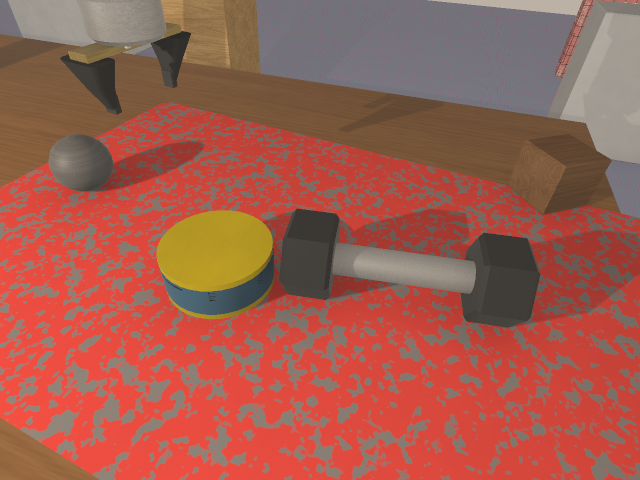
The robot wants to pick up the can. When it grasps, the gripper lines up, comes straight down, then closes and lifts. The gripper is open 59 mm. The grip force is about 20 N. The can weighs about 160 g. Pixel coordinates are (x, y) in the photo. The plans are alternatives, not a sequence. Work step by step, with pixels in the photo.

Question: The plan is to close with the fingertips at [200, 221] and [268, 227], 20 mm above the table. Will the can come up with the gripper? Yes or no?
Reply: Way in: clear.
The fingers overlap it by 15 mm from their tips.
They meet a corner or a slope.
That's too steep for friction to hold.
Answer: No

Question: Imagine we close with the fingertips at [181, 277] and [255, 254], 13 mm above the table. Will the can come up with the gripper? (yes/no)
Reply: Way in: a finger hits the can at [169, 263].
Answer: no
